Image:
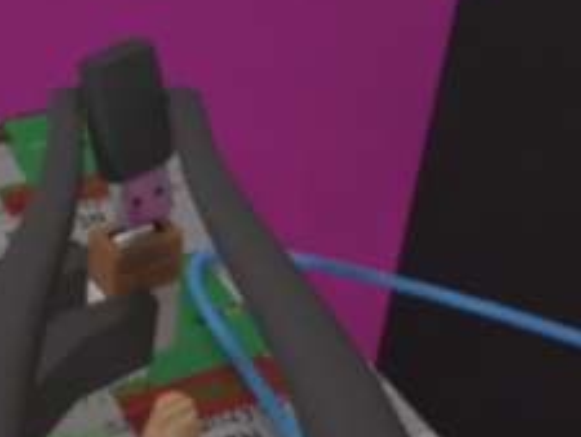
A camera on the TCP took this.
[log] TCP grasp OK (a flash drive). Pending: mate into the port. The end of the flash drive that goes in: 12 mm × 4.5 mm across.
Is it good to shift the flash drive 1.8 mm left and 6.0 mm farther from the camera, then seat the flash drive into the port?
No. Swing the flash drive's tail end 12° right and 5° closer to the camera, pivoting on its tip. Turn it 2° clockwise, as seen from its tail end. Then make that move, and push it straight in.
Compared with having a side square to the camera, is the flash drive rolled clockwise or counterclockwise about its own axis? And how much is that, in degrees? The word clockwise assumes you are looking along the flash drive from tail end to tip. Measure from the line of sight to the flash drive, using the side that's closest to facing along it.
Counterclockwise, 31°
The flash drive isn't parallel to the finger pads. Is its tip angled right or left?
Right
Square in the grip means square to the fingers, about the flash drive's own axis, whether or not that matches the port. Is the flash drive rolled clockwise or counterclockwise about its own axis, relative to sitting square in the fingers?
Counterclockwise
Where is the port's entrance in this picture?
[136, 231]
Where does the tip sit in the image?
[146, 216]
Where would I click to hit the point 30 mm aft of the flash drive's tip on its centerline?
[121, 85]
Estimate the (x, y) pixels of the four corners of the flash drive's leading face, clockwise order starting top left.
[116, 224], [162, 200], [175, 208], [128, 233]
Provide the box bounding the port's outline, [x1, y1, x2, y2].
[105, 216, 167, 248]
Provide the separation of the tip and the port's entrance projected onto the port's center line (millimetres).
9.1 mm
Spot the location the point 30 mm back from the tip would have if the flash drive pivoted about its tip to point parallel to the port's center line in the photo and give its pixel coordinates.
[154, 91]
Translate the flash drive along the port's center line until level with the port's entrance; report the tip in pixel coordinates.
[143, 251]
